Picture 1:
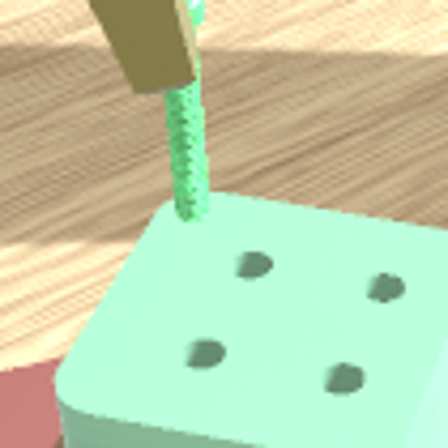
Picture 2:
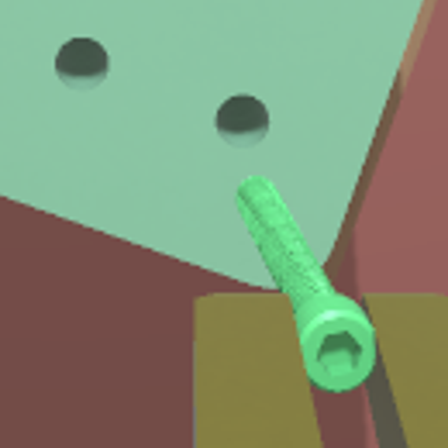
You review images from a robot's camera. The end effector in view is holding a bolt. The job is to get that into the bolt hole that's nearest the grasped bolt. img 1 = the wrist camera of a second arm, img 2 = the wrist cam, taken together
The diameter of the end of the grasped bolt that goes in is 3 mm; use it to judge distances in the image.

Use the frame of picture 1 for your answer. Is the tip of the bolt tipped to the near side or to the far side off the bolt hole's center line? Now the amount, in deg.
far side, 5°

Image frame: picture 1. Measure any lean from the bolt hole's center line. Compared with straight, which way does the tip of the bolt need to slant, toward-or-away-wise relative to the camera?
Toward the camera

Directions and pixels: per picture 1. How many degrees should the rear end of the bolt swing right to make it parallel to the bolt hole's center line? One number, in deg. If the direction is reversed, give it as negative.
-1

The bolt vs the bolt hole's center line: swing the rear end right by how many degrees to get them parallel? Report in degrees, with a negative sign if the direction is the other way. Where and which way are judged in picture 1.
-1

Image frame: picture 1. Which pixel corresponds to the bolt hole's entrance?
(202, 353)

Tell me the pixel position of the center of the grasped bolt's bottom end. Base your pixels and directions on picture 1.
(193, 211)

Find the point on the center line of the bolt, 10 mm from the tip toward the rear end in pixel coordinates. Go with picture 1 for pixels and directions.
(184, 122)

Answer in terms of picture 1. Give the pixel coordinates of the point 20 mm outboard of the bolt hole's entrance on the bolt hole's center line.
(183, 177)

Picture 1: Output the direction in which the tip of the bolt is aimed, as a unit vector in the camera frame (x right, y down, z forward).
[-0.07, 0.70, 0.71]

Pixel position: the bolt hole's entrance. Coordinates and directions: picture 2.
(242, 121)

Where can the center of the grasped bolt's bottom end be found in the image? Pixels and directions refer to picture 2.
(256, 196)

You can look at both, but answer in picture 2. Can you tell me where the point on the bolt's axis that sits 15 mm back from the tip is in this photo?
(305, 289)

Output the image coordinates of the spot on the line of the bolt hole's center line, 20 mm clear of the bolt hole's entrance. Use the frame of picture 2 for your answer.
(272, 227)

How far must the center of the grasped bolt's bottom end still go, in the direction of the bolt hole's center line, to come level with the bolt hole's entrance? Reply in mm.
16 mm

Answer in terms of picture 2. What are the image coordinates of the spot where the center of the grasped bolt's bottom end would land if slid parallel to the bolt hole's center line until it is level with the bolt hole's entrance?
(234, 116)

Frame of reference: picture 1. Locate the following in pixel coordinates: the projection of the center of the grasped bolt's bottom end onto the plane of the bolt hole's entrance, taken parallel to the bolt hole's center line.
(207, 348)
